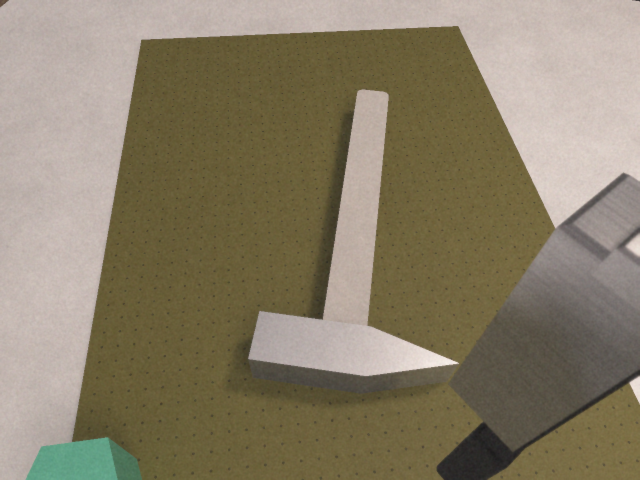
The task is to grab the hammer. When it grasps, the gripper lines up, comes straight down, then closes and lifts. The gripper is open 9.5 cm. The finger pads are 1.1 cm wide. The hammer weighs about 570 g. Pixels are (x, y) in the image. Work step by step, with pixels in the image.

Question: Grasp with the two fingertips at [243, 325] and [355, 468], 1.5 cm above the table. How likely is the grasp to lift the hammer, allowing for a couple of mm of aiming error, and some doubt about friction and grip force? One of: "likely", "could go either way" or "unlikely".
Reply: Way in: clear.
The fingers overlap it by 1.2 cm from their tips.
They meet a corner or a slope.
That's too steep for friction to hold.
Answer: unlikely
